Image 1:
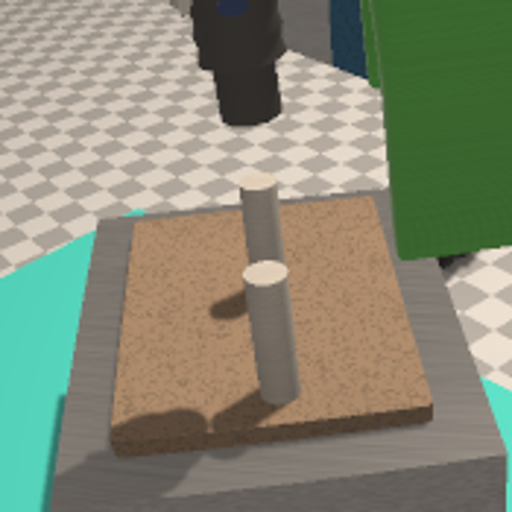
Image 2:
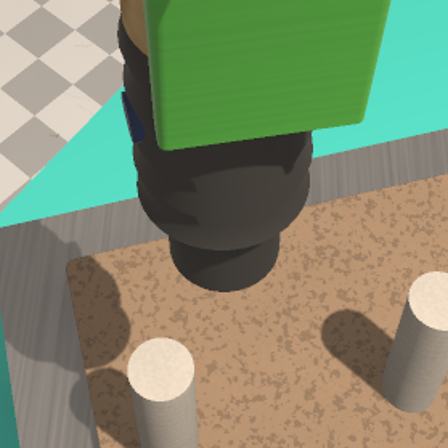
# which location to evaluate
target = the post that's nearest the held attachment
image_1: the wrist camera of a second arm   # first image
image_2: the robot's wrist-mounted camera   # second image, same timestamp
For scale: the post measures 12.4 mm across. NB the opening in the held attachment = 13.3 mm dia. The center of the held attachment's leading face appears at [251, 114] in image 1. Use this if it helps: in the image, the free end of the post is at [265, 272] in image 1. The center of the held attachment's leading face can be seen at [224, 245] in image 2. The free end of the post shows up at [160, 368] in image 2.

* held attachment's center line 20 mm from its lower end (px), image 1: [240, 43]
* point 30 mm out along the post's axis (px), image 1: [253, 175]
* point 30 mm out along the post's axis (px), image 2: [151, 293]
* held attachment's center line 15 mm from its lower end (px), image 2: [223, 186]
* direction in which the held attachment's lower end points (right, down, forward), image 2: [0.04, 0.65, 0.76]
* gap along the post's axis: 42.1 mm
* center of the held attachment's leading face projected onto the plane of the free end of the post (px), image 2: [224, 358]
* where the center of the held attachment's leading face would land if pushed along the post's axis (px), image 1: [266, 250]
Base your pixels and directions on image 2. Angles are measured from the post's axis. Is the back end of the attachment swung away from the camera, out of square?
Yes
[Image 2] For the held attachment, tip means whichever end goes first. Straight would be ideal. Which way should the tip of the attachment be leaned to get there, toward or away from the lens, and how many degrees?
Away from the lens, 3°
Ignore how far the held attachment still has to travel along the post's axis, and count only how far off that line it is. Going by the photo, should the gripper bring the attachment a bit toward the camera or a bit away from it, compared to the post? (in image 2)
A bit toward the camera, 1.2 mm.
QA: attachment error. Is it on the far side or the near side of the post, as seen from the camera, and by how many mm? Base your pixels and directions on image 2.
Far side, 1.2 mm
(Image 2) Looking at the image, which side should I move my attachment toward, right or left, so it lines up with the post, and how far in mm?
Left, 11.8 mm
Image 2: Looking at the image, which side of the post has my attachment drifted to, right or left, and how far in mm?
Right, 11.8 mm
